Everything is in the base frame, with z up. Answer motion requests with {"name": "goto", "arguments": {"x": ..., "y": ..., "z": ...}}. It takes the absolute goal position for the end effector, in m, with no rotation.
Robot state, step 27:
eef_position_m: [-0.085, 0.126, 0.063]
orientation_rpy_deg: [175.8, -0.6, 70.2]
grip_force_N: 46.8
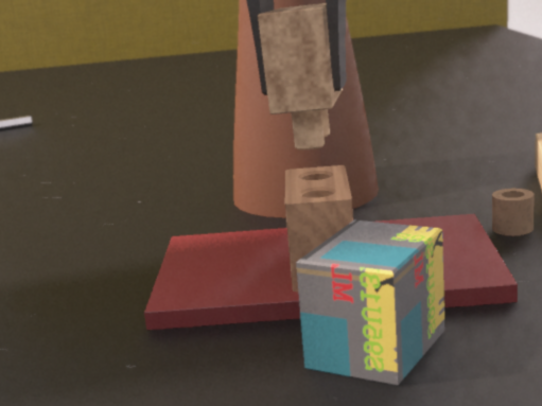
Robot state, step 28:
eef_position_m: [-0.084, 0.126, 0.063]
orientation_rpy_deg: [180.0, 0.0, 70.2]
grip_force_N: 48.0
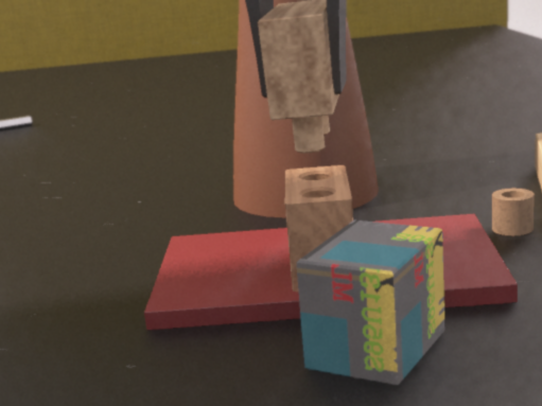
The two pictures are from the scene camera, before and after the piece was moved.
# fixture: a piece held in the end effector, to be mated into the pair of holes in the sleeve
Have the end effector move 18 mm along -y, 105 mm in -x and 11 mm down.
{"name": "goto", "arguments": {"x": -0.189, "y": 0.108, "z": 0.052}}

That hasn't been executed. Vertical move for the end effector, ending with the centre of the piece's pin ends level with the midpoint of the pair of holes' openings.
{"name": "goto", "arguments": {"x": -0.084, "y": 0.126, "z": 0.049}}

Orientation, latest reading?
[180.0, 0.0, 70.2]
